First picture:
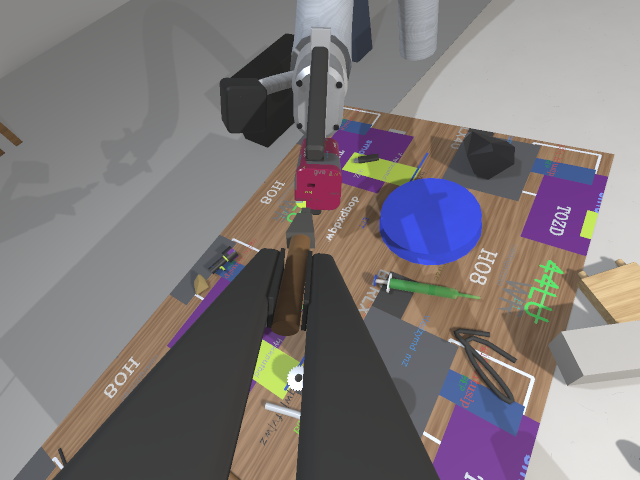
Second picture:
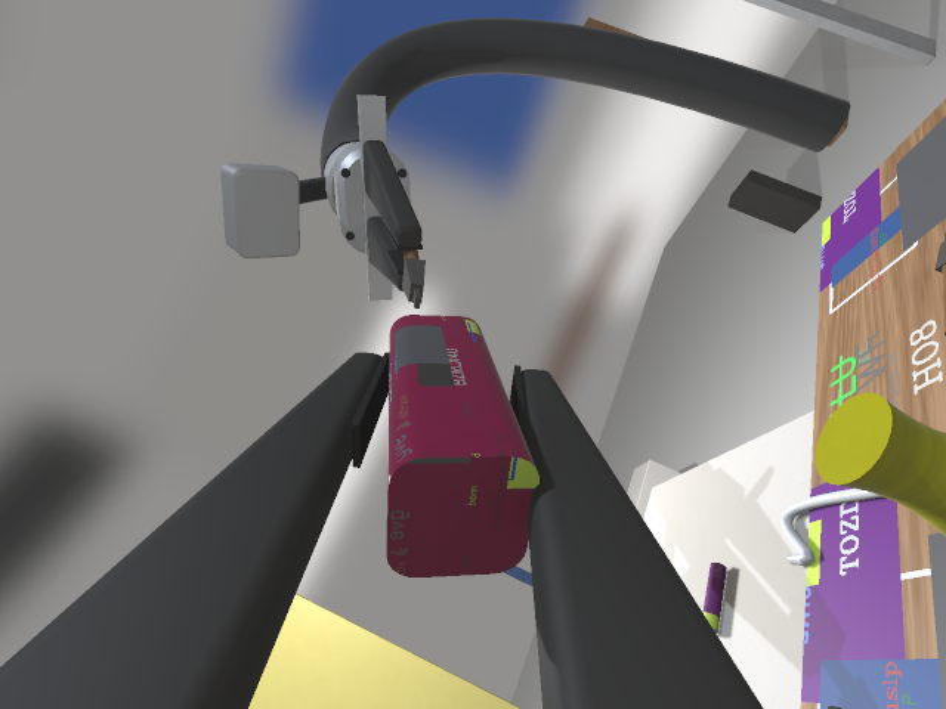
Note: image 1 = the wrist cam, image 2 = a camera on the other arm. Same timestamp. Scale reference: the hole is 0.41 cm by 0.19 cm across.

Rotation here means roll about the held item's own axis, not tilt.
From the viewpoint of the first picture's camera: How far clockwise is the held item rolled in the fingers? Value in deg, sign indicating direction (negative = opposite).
-7
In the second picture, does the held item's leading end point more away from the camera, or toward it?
Toward
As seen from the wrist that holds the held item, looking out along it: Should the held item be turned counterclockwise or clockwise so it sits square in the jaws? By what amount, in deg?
7° clockwise
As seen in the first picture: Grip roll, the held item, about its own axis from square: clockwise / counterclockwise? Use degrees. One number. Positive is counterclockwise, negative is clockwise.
7
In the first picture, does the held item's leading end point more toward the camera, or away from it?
Away
